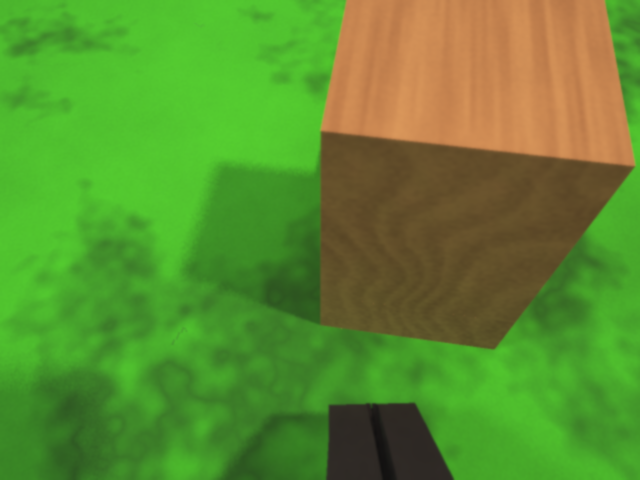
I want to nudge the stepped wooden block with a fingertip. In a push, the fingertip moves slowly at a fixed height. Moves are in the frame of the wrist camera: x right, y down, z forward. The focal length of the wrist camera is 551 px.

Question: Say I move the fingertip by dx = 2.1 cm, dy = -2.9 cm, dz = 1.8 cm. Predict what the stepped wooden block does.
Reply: It slides, and turns counterclockwise by about 10° (seen from above).

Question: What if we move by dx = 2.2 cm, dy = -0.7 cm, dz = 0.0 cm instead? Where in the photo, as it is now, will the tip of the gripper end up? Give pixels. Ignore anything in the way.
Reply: [488, 375]
